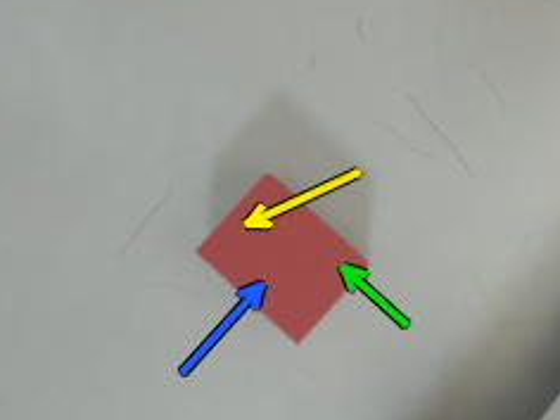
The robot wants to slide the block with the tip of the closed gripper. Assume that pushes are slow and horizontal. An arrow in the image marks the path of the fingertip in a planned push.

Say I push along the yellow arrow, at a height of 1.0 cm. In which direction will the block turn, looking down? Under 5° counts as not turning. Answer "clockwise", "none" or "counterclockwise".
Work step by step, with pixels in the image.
The push goes from (357, 173) to (248, 223).
In the image, it goes mostly left.
The center of mass is at (285, 256).
The push's line passes above the center of mass.
Pushing left, above the center of mass, turns it counterclockwise.
Answer: counterclockwise
